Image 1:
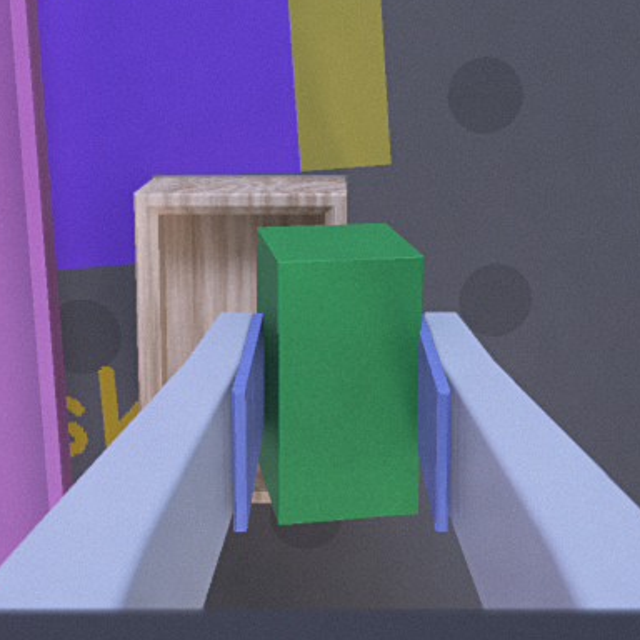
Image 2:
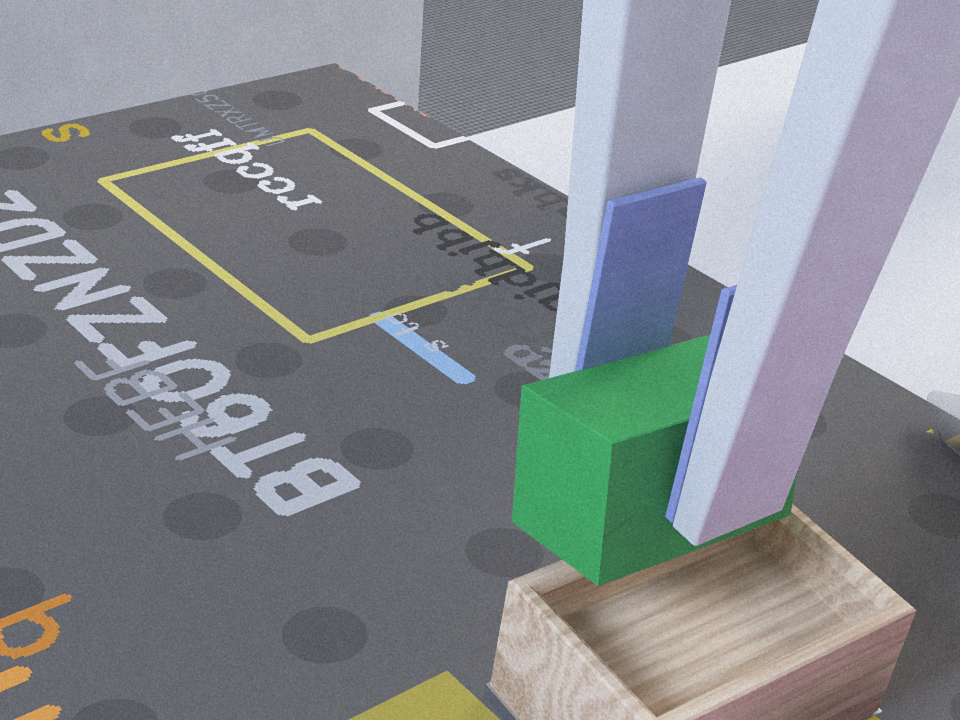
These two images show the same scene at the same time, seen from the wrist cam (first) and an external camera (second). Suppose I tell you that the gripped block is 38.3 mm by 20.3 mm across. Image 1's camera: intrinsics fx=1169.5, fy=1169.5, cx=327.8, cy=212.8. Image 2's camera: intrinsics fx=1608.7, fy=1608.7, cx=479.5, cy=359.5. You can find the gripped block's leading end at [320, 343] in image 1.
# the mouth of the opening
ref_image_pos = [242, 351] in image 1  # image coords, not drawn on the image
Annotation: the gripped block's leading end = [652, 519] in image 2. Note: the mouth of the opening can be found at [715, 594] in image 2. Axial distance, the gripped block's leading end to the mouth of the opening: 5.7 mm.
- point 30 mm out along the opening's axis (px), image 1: [226, 408]
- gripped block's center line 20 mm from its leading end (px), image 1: [346, 385]
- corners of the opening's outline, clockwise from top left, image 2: [542, 586], [763, 496], [883, 601], [658, 709]
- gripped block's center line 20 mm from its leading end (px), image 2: [666, 401]
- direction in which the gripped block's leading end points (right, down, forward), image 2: [-0.05, 0.90, 0.42]
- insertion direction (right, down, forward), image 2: [-0.12, 0.81, 0.58]
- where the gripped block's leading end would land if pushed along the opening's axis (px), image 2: [646, 547]
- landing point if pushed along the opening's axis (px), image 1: [321, 334]
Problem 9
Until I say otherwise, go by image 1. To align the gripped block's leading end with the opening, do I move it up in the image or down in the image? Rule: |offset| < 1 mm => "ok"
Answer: down
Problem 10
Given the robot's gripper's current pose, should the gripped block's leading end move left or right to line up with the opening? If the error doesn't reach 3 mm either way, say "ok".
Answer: left
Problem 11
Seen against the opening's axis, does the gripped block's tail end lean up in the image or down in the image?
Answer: down
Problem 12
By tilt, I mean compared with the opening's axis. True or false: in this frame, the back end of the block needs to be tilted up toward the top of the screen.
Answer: True
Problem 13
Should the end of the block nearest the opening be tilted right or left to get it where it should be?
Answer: right
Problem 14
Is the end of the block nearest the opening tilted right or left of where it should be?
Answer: left
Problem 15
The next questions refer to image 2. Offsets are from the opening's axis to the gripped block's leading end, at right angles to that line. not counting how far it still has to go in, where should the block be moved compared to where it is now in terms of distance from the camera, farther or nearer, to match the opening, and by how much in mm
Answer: nearer, 6 mm
